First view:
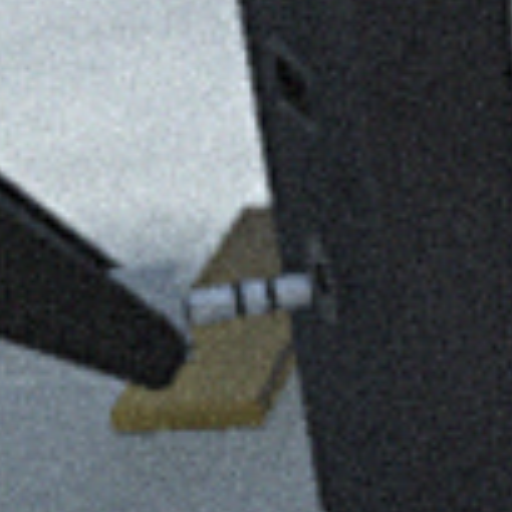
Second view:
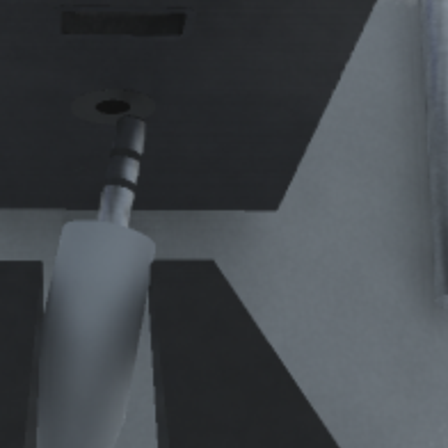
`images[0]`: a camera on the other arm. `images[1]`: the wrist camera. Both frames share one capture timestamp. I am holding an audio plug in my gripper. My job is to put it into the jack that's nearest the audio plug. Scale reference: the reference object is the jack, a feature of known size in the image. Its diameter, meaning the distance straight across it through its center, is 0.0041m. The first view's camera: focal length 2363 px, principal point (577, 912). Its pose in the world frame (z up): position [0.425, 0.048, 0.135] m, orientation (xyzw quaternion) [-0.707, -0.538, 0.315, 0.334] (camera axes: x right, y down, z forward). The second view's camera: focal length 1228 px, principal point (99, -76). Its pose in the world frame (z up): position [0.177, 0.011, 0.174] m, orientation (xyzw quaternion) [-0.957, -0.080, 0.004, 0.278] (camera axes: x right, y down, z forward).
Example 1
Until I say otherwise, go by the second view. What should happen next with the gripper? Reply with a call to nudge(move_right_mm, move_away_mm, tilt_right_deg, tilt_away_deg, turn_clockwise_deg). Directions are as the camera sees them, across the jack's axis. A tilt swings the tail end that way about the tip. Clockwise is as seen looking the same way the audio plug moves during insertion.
nudge(-2.3, 0.0, 12, 0, 0)
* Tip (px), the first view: (314, 287)
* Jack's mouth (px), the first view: (322, 279)
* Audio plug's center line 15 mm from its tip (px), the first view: (176, 310)
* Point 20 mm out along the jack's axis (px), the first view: (144, 320)
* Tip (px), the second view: (133, 119)
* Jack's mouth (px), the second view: (112, 106)
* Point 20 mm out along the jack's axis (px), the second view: (115, 281)
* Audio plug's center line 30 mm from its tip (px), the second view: (78, 390)
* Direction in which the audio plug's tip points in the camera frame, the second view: [0.20, -0.83, 0.52]
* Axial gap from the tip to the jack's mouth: 1.6 mm
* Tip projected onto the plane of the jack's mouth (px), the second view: (132, 106)
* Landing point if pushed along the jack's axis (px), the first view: (328, 284)
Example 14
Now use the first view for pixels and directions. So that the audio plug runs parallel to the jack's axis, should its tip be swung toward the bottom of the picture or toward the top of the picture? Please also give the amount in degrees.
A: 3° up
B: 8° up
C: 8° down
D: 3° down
A
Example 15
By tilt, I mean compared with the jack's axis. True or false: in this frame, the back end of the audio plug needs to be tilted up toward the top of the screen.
False
